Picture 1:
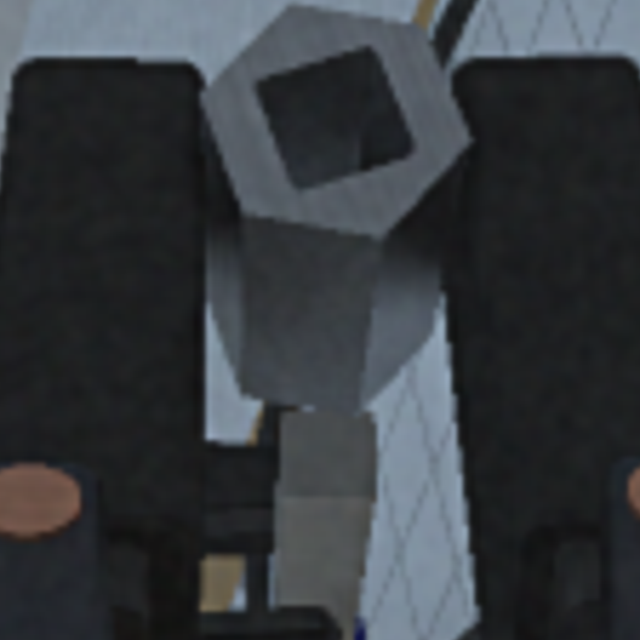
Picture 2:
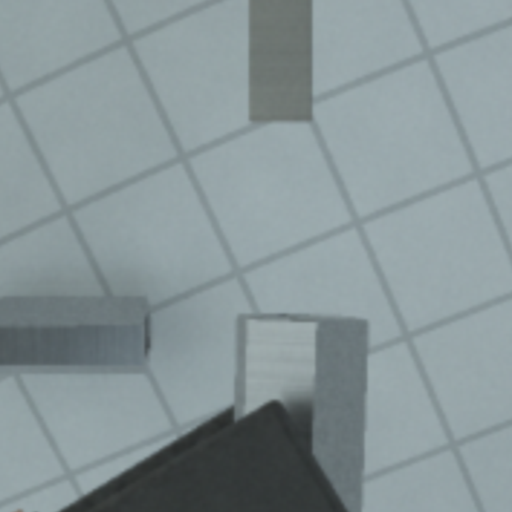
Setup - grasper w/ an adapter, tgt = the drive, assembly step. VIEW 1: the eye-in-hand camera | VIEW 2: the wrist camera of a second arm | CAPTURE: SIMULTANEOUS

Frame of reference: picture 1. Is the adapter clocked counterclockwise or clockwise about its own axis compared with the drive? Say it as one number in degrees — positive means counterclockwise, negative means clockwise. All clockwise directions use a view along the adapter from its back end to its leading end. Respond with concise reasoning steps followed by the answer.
Across its leading end, its midline runs from (222, 346) to (412, 286)
Matched to the drive, that would run from (216, 316) to (418, 315)
So it's rolled about 19° counterclockwise
So: 19

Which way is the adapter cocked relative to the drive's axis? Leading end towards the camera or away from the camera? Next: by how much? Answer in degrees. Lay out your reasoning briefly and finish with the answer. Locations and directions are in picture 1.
If it were straight, the adapter would be seen about 22° from end-on
It's seen about 20° from end-on
Its back end leans 22 - 20 = 2° towards the camera, so its leading end points away from the camera
So: away, 2 deg

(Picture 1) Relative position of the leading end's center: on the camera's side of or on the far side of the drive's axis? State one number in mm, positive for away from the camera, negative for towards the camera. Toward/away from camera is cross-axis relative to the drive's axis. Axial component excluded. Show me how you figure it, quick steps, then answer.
Picture 1: leading end at (318, 316), drive at (329, 453)
Picture 2: leading end at (301, 316), drive at (280, 119)
Let g be the gap along the axis, d the offset away from picture 1's camera, and s the offset to the right in picture 1
s ≈ -1.4 mm
In picture 1 it looks 8.5 mm out along the axis: 0.32 g + 0.95 d + 0.01 s = 8.5
In picture 2 it looks 20.1 mm out along the axis: 0.99 g + 0.01 d + 0.11 s = 20.1
Solving: g = 20.4 mm, d = 2.1 mm
So: 2.1

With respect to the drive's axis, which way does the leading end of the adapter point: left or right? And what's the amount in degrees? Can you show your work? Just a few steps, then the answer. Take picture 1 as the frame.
Leading end at (318, 316)
30 mm back along its center line: (334, 120)
If it were straight, that would be at (332, 104)
The difference has a component of 3.0 px right
At about 19.48 px/mm, that's 3.0 / 19.48 = 0.2 mm
Its back end leans asin(0.2 / 30) = 0° that way
So: 0 deg
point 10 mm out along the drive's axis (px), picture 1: (333, 405)
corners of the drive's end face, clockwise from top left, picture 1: (281, 411), (375, 410), (377, 496), (282, 497)
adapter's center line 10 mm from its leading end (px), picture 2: (298, 413)
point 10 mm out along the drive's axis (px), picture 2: (280, 215)
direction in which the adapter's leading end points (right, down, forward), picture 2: [0.03, -0.98, -0.21]
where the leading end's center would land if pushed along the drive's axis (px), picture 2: (301, 118)
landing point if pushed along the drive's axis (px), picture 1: (310, 424)
